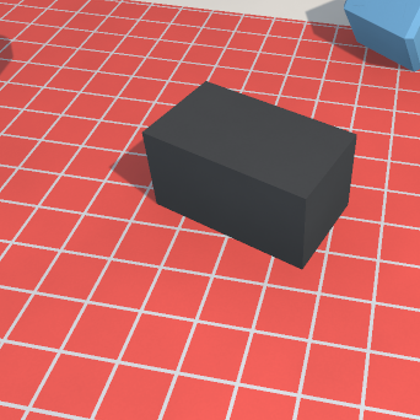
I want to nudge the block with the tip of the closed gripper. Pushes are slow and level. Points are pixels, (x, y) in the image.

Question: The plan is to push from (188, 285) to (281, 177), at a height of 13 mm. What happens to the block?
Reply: It slides, and turns counterclockwise by about 40° (seen from above).
